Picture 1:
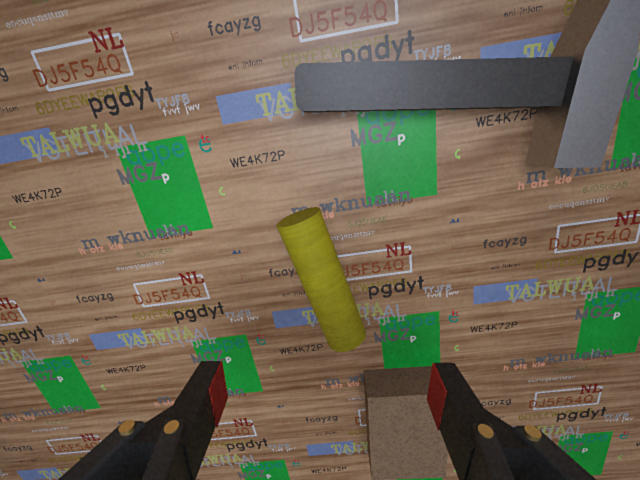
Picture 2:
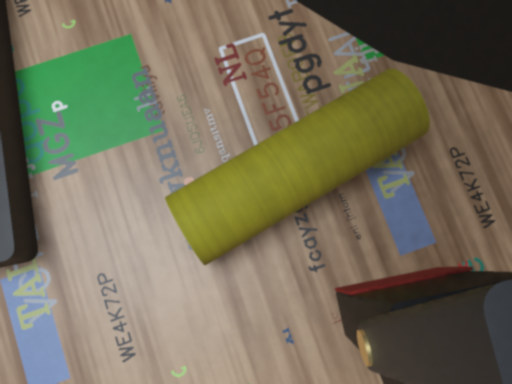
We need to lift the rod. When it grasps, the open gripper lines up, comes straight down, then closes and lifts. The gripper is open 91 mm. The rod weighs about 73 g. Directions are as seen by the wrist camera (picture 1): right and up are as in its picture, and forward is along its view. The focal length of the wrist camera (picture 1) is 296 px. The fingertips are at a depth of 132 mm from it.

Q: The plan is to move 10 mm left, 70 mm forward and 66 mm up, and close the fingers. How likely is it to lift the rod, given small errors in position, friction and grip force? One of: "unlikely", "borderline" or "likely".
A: likely

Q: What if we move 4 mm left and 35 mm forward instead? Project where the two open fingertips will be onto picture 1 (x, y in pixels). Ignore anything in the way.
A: (237, 350) and (398, 351)

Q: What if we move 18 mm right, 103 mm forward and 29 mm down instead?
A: (289, 355) and (403, 355)

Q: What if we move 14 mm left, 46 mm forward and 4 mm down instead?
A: (225, 350) and (376, 351)

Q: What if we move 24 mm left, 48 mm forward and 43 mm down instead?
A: (211, 413) and (361, 415)

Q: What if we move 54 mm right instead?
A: (346, 379) and (551, 381)

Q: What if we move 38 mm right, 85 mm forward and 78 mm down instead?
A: (314, 431) and (438, 432)

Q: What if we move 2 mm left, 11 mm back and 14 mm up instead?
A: (212, 357) and (435, 359)
